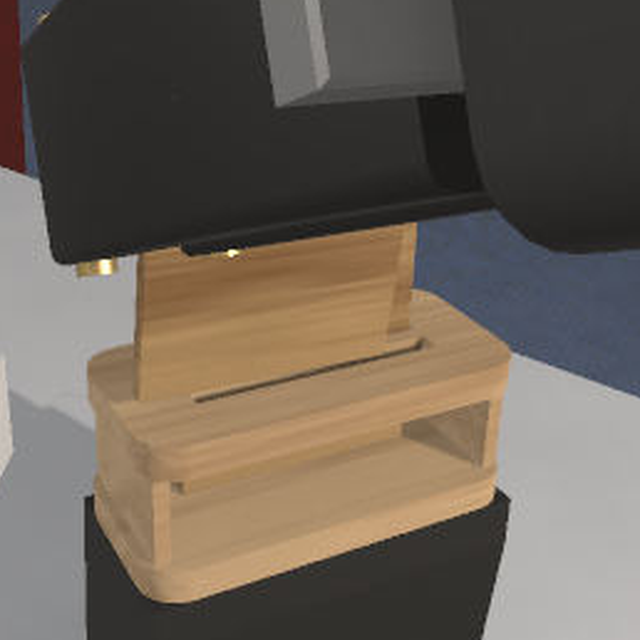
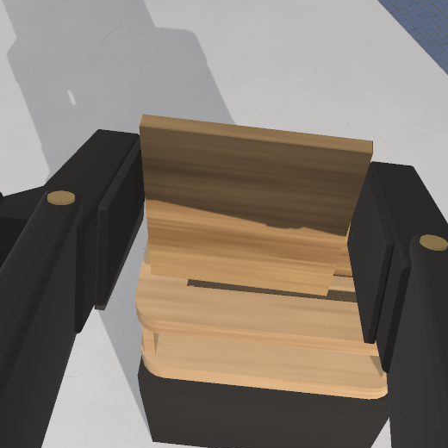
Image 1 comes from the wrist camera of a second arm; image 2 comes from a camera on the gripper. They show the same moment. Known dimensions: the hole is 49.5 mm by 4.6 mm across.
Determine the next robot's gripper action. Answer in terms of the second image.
Swing the held workpiece's rear end 5° to the far side, pivoting on its leading end. Shift the held workpiece 10.7 mm right. Then guide it straight in.
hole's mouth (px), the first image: (317, 367)
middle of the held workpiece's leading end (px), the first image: (263, 373)
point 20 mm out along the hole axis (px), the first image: (321, 268)
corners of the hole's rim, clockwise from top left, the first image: (186, 391), (423, 335), (436, 345), (197, 403)
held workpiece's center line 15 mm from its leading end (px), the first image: (271, 301)
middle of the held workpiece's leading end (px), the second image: (239, 280)
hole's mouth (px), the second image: (277, 287)
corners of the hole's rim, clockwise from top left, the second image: (189, 271), (367, 289), (368, 303), (186, 285)
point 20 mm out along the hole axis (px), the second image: (283, 243)
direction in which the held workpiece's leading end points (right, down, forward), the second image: [-0.05, 0.63, 0.78]
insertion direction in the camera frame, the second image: [-0.03, 0.70, 0.71]
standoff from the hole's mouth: 1.1 mm
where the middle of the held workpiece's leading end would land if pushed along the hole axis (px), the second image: (238, 282)
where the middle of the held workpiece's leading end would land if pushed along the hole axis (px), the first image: (263, 378)
